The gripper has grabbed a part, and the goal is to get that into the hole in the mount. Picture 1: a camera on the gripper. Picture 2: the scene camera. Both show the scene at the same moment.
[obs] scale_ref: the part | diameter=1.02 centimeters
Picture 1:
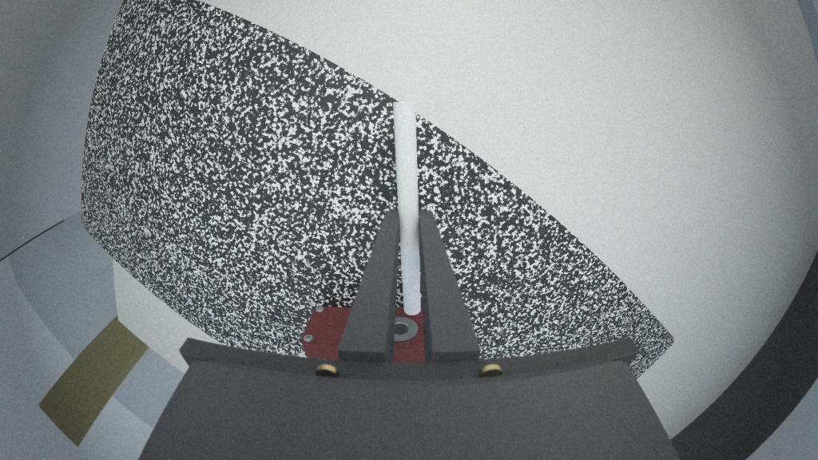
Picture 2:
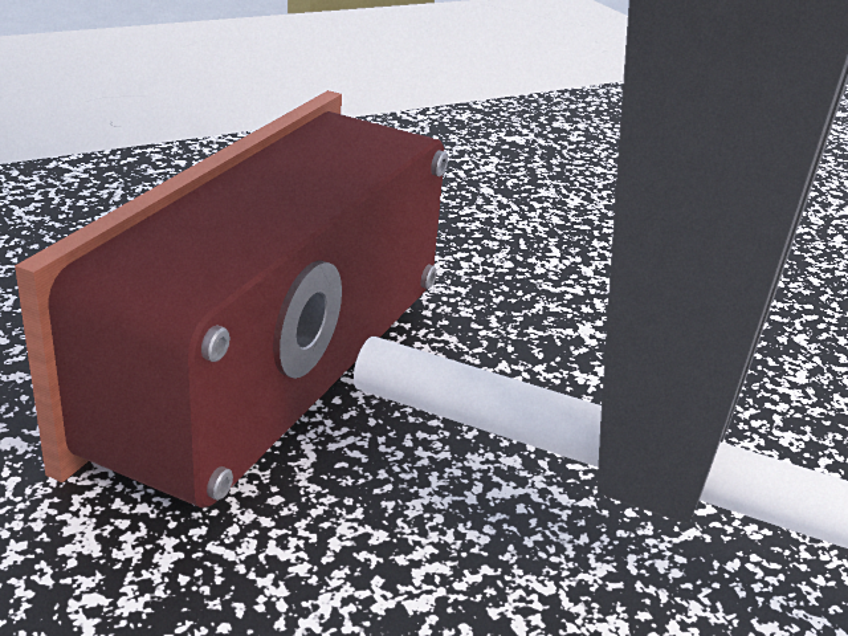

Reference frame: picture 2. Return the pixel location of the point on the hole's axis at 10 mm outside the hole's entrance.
[357, 335]
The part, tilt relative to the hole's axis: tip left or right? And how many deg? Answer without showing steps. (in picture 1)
1° right
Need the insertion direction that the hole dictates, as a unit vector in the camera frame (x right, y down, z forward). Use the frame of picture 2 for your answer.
[-0.90, -0.29, 0.33]
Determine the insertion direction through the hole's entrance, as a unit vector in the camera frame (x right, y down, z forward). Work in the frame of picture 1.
[0.02, 0.92, 0.39]
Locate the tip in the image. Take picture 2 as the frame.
[366, 362]
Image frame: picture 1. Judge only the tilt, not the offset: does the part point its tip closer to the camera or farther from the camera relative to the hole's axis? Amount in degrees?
1° farther
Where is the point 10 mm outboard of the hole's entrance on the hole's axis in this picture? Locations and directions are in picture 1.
[399, 316]
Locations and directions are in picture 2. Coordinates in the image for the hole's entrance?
[312, 320]
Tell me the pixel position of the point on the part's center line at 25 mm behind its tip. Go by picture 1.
[411, 275]
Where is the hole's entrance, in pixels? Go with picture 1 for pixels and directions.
[399, 328]
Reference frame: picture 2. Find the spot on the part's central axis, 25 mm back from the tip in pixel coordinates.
[493, 402]
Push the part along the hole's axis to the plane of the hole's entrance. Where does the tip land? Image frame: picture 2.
[290, 336]
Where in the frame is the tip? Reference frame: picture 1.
[412, 309]
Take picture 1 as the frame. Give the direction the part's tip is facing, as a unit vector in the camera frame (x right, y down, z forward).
[0.04, 0.91, 0.41]
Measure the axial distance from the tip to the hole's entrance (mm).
16.3
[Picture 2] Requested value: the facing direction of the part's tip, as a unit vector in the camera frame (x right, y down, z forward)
[-0.91, -0.27, 0.32]
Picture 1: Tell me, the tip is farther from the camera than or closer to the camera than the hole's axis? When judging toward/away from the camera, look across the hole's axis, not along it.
closer
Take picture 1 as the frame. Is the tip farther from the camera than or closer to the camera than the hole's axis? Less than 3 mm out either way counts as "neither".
neither
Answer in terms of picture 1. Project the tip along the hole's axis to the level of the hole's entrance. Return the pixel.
[412, 329]
